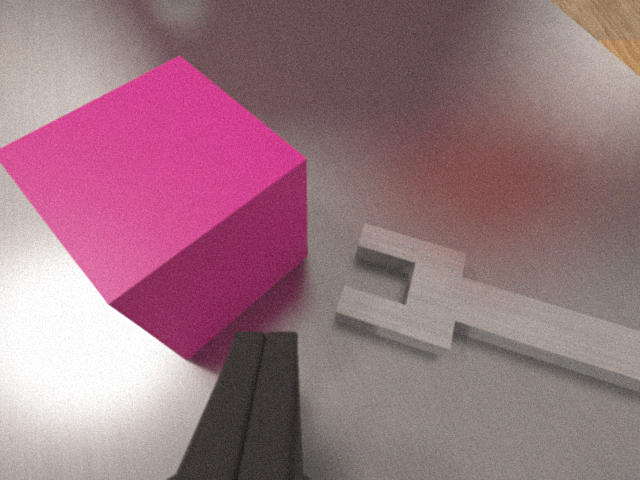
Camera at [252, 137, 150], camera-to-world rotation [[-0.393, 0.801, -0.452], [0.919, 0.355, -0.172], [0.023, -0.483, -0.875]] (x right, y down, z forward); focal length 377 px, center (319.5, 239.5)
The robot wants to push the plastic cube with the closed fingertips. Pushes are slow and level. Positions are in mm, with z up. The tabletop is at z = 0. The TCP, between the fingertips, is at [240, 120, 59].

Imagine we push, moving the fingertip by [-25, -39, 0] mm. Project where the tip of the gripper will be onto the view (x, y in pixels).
[184, 217]

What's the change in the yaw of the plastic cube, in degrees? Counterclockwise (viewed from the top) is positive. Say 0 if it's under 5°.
0

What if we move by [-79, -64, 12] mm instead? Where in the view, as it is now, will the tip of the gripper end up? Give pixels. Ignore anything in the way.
[200, 45]

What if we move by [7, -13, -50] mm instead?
[238, 392]

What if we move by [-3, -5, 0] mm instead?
[256, 339]

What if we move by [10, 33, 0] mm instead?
[388, 468]

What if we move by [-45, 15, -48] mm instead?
[367, 291]

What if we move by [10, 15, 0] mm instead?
[309, 430]

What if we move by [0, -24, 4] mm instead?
[174, 313]
